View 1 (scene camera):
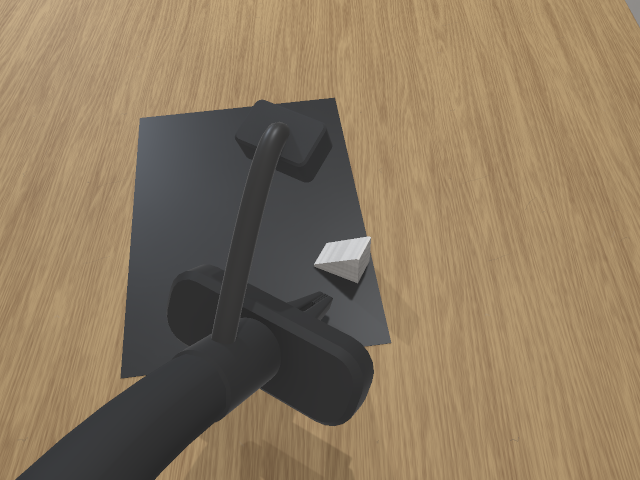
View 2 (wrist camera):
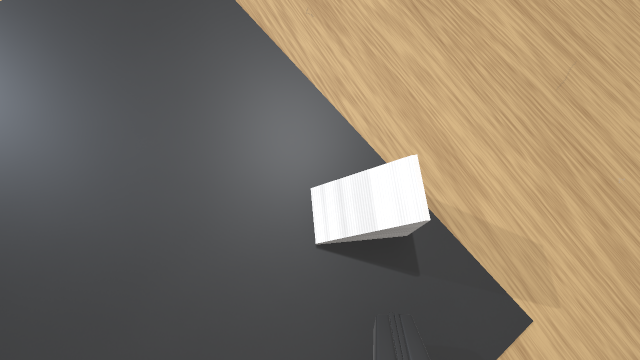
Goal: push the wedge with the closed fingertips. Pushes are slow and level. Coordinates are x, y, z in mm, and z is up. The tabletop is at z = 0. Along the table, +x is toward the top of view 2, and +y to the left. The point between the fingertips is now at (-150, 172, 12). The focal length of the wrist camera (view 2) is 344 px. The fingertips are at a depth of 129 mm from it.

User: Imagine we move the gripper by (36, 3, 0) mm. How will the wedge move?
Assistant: It slides along with almost no turn.
